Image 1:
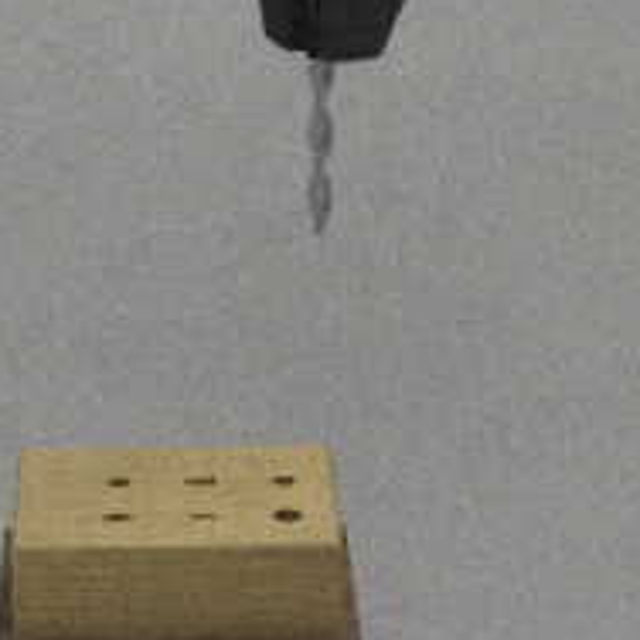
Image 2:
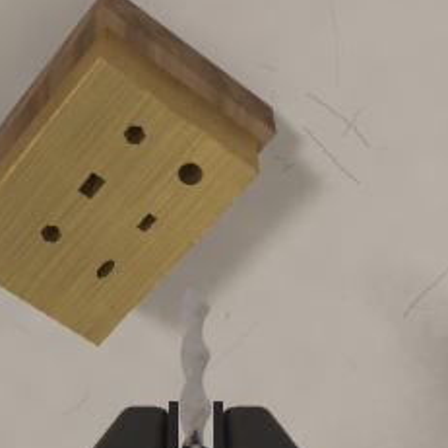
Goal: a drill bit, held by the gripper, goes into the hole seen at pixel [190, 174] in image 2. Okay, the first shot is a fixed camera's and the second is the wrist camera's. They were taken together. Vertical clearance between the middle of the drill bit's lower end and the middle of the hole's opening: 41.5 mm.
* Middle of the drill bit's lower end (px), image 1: (318, 231)
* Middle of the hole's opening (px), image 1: (287, 515)
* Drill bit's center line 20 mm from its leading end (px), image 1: (320, 90)
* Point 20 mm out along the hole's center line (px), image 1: (288, 383)
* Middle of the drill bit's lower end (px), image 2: (195, 297)
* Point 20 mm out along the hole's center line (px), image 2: (189, 238)
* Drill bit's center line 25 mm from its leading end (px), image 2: (195, 437)
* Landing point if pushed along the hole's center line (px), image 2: (195, 149)
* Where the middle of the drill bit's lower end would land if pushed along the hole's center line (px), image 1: (316, 508)
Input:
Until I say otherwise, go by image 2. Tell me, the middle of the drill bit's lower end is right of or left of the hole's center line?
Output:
Right
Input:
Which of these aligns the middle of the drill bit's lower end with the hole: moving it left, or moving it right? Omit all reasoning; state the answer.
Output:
Left
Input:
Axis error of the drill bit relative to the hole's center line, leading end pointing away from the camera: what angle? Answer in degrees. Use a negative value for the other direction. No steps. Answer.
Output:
0
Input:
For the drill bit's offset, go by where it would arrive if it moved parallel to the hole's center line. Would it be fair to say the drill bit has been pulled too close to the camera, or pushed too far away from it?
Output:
pulled
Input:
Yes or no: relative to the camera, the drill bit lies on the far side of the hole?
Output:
No
